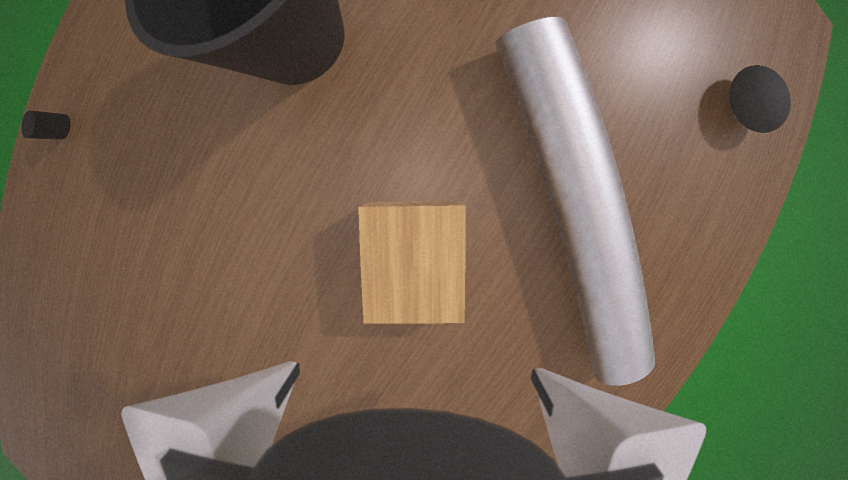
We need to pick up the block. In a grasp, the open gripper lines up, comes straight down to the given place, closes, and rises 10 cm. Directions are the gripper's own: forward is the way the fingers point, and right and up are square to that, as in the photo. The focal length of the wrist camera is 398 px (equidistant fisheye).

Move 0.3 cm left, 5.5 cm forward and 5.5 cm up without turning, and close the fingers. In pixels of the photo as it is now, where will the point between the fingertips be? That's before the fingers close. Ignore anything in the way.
[414, 201]

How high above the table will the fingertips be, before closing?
1.6 cm

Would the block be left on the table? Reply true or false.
false
